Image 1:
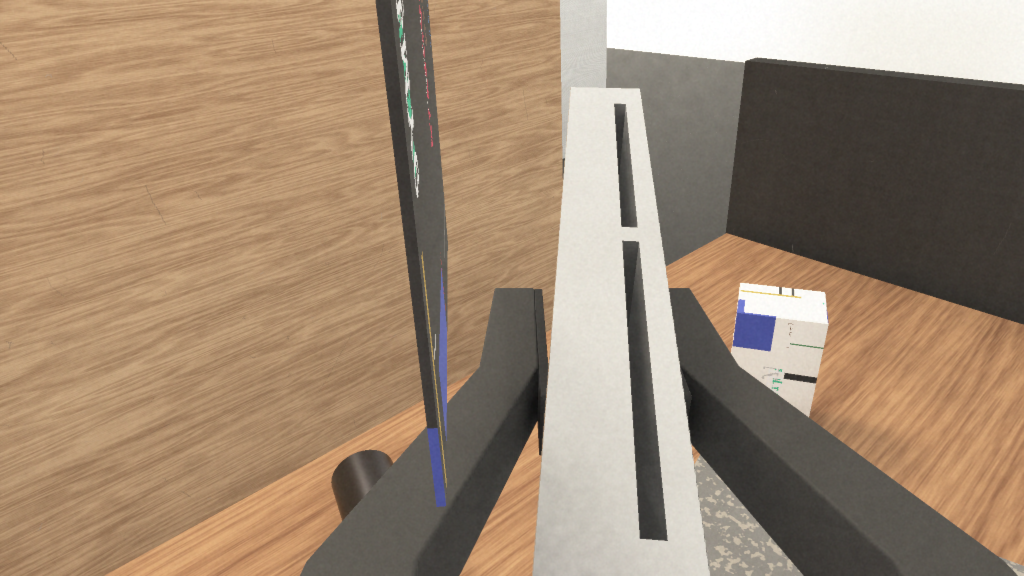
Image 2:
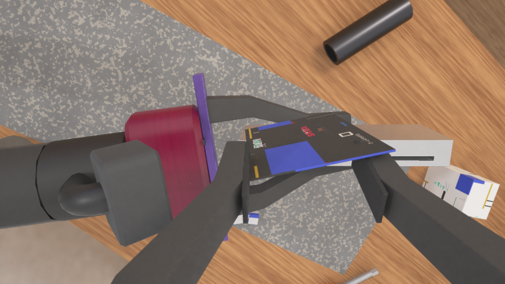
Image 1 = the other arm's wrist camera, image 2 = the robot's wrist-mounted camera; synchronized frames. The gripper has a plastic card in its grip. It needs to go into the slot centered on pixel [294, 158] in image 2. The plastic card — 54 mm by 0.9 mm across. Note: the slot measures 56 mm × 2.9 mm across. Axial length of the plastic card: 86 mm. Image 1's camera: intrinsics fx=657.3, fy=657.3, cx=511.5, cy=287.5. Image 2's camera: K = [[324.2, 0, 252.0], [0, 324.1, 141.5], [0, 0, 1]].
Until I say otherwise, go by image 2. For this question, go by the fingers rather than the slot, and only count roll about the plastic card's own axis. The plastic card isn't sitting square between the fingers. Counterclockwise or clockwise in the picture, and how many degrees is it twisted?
Counterclockwise, 10°
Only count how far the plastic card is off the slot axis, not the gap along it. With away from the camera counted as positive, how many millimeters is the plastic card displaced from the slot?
-26 mm
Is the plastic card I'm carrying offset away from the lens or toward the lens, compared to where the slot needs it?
It's offset toward the lens.
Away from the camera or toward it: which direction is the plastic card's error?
Toward the camera.
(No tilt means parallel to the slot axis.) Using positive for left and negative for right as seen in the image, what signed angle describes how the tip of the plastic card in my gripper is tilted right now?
6°
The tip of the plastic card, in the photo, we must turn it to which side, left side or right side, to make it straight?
right
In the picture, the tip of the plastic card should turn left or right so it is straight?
right
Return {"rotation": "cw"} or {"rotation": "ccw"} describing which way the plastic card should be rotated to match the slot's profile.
{"rotation": "cw"}
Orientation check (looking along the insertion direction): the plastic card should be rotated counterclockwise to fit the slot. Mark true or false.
False
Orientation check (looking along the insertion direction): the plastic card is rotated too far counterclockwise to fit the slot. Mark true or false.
True
